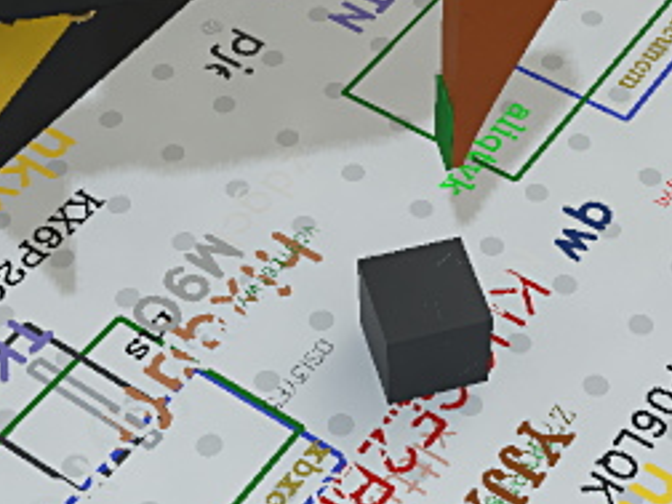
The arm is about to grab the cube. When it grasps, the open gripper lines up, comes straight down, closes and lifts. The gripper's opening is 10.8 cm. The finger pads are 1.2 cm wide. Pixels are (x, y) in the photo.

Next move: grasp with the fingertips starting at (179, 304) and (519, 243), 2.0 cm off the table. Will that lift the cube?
No.
